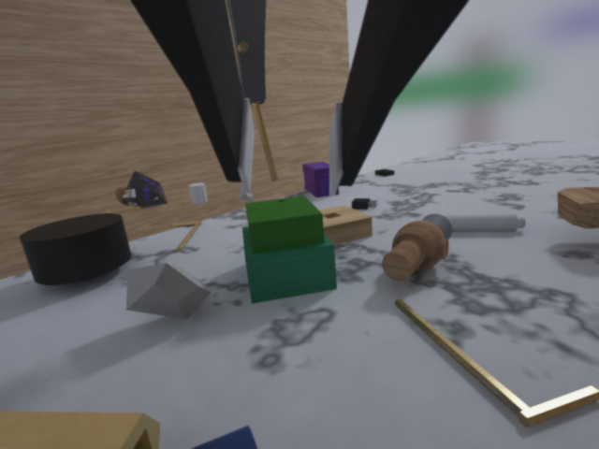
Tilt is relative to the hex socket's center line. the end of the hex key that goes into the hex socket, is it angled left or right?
right
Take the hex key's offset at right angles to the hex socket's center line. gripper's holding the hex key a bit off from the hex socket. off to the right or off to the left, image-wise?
to the left
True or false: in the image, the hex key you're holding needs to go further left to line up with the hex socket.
False
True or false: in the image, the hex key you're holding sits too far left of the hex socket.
True
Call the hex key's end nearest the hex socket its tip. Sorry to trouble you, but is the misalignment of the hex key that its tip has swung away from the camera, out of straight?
Yes
